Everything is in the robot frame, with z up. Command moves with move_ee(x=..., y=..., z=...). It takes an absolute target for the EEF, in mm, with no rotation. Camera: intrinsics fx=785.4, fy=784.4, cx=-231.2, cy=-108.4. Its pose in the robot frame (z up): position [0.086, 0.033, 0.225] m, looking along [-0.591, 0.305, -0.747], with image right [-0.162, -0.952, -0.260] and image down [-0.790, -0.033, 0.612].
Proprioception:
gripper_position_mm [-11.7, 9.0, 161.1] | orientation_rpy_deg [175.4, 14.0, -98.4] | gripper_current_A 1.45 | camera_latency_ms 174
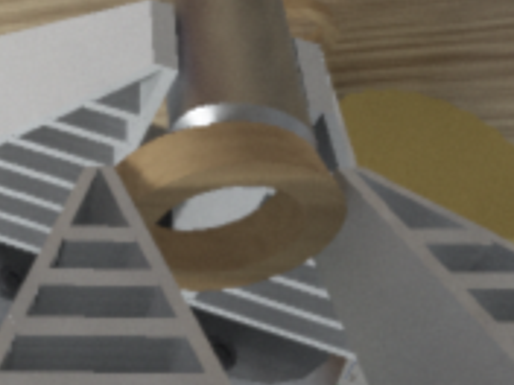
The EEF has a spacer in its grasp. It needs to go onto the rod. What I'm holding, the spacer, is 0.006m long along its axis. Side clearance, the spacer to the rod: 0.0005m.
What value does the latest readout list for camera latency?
174 ms
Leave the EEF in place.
move_ee(x=-11.7, y=9.0, z=161.1)
